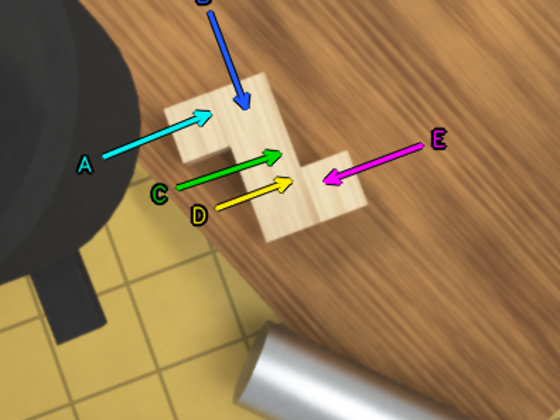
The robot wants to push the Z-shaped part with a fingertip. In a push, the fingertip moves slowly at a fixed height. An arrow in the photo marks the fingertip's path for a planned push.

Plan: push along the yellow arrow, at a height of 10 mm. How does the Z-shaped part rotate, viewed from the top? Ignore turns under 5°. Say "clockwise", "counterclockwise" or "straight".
counterclockwise
